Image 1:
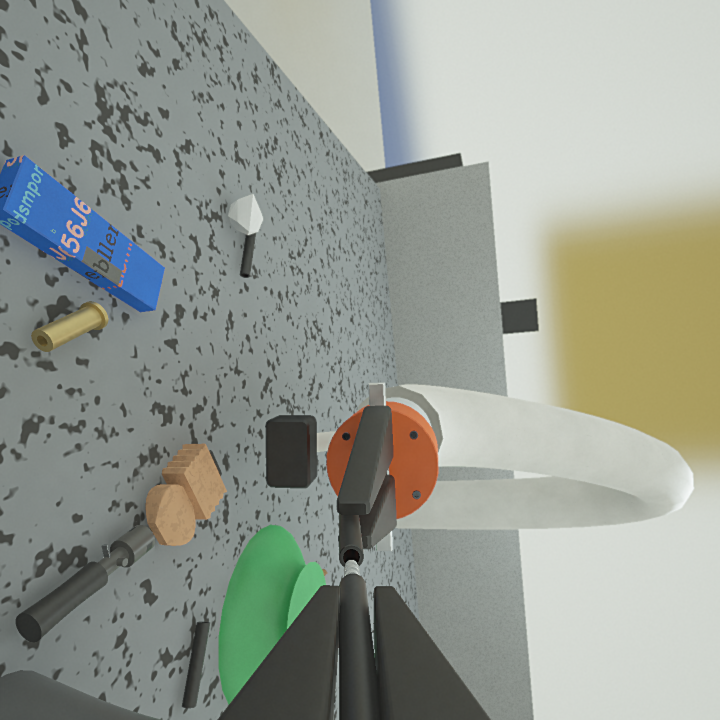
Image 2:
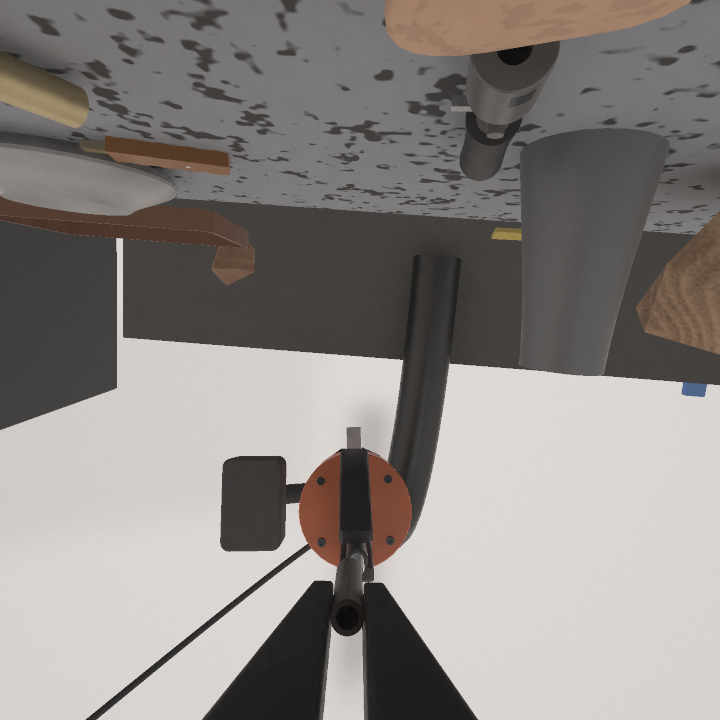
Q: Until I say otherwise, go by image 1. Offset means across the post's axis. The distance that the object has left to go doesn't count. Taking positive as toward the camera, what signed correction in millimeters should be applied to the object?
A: -3 mm

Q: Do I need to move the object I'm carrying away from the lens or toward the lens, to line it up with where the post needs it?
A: I need to move it away from the lens.
